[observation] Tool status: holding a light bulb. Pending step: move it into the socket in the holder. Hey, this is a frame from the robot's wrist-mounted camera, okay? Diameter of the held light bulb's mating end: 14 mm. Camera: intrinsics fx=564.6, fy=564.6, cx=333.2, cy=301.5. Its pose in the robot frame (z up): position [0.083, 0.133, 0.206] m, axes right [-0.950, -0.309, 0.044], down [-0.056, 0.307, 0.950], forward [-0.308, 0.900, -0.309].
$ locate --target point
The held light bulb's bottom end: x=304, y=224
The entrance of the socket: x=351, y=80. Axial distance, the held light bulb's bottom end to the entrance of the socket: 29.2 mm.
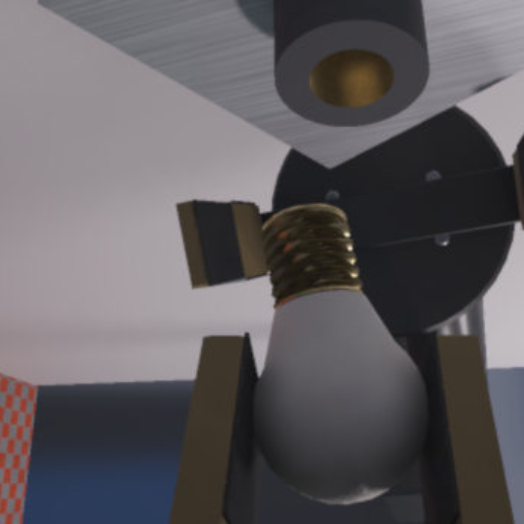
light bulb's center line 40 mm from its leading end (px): x=355, y=487
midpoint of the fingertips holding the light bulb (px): x=340, y=377
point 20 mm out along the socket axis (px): x=358, y=179
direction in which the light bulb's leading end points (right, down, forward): [-0.19, -0.93, 0.31]
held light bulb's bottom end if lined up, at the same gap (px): x=361, y=229
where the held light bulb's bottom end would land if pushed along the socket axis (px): x=299, y=71

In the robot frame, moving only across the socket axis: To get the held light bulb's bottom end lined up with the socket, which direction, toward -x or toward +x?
-x

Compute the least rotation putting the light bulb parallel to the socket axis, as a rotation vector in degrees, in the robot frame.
[-3, 8, 0]

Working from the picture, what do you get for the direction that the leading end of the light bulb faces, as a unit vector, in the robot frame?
[0.14, 0.05, -0.99]

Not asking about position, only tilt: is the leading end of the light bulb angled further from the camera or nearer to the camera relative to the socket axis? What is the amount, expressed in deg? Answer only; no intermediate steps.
0.0°

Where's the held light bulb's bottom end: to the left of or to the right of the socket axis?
left

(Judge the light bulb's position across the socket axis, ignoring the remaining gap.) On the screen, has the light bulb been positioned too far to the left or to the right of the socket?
It has been positioned too far to the left.

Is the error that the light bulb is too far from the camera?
No

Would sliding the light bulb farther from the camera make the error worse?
No

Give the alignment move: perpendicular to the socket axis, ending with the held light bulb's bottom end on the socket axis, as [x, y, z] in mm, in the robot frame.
[-9.6, -0.1, 0.0]

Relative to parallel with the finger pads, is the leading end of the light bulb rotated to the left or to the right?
left
